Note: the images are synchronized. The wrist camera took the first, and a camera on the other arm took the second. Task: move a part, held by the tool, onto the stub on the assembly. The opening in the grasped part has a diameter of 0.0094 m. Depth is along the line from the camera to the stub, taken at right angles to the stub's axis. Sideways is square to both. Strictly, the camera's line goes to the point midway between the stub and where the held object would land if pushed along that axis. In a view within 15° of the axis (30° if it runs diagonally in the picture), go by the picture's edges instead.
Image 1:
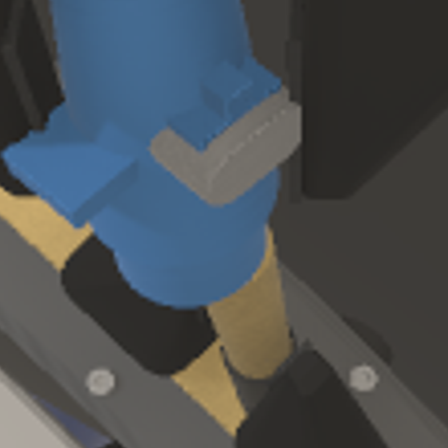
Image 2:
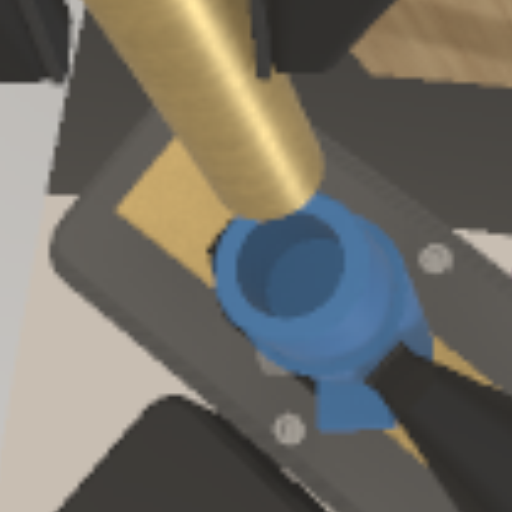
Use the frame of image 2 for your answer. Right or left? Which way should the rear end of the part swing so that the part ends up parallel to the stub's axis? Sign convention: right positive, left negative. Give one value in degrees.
-6.6
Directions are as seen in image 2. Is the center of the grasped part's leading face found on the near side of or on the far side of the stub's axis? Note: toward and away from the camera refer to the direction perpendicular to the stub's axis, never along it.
near side
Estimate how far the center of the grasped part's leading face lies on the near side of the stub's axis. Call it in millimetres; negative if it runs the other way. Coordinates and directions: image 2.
3.2
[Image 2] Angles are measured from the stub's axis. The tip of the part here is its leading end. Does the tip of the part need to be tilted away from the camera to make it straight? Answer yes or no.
yes
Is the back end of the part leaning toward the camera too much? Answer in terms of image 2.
No
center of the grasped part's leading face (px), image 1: (190,240)
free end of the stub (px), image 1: (229,247)
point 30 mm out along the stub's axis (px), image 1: (189,114)
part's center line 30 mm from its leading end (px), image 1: (151,35)
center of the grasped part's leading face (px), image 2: (289,264)
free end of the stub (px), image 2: (267,170)
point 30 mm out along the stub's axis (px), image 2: (337,298)
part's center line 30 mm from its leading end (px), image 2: (369,332)
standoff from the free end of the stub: 10.7 mm
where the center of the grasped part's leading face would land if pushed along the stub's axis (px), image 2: (259,215)
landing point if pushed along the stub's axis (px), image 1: (205,277)
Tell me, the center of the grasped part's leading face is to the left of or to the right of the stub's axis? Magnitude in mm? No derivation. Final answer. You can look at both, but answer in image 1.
left, 3.2 mm
